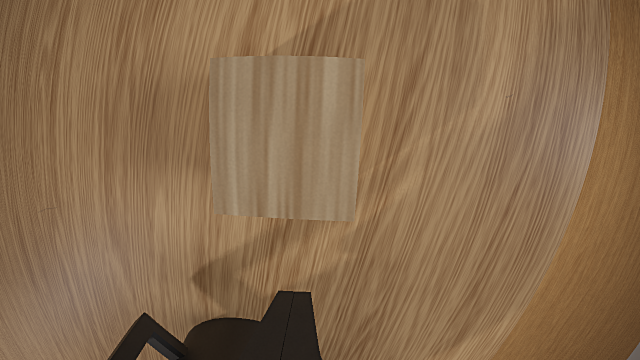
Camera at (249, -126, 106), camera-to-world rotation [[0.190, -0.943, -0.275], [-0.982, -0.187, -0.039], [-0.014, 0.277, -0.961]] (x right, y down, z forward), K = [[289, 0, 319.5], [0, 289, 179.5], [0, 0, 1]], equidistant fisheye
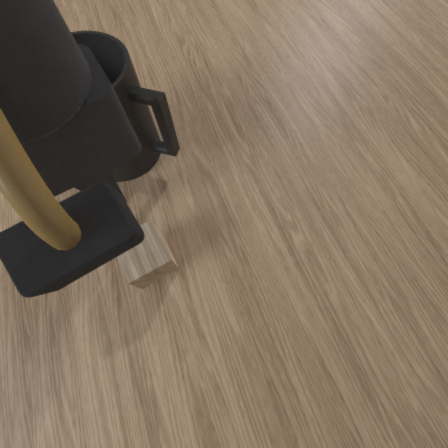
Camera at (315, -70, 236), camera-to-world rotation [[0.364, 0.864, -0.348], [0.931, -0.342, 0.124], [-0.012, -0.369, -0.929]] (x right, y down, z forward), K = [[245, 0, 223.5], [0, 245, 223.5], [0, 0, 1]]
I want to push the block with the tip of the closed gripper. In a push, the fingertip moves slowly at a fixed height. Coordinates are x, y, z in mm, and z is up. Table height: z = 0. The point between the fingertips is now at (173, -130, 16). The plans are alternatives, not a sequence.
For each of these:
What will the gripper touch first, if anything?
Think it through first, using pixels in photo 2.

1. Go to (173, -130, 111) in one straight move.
Path of the gripper's tip: (120, 203) to (60, 136)
Height above the table: 16 mm to 111 mm
Nothing is in the way.
Answer: Nothing

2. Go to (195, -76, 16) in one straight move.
Path of the gripper's tip: (120, 203) to (177, 203)
Height above the table: 16 mm to 16 mm
Nothing is in the way.
Answer: Nothing

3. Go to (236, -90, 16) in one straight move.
Path of the gripper's tip: (120, 203) to (176, 244)
Height above the table: 16 mm to 16 mm
After 40 mm, a finger hits the block at (138, 227).
Answer: The block
